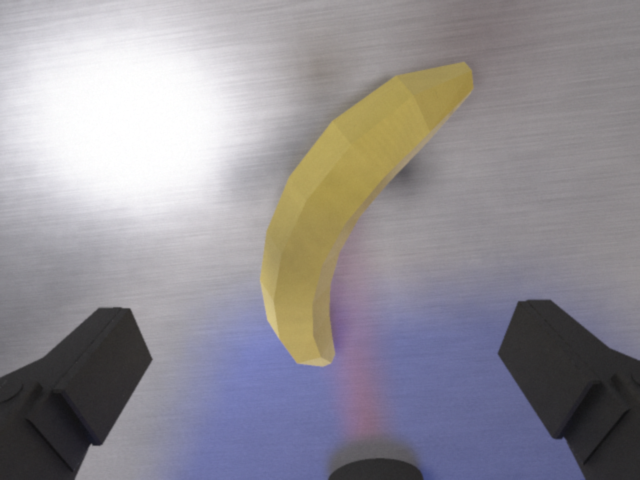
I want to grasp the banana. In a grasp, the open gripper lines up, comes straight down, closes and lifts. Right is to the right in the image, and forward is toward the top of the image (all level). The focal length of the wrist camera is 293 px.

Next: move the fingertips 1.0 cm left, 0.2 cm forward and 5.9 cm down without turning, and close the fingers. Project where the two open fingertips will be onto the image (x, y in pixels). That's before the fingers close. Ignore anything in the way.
(187, 236) and (417, 231)

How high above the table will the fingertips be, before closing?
0.8 cm

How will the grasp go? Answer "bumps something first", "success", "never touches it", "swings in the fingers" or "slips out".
success

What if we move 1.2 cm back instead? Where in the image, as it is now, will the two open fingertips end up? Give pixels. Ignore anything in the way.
(154, 361) and (494, 355)

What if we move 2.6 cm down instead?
(179, 281) and (467, 276)

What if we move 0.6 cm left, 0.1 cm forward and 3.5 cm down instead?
(174, 266) and (444, 261)

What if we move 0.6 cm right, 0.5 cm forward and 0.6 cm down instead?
(166, 309) and (519, 303)

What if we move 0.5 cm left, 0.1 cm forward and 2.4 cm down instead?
(162, 282) and (458, 277)

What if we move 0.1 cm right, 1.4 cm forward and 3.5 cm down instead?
(184, 238) and (469, 232)
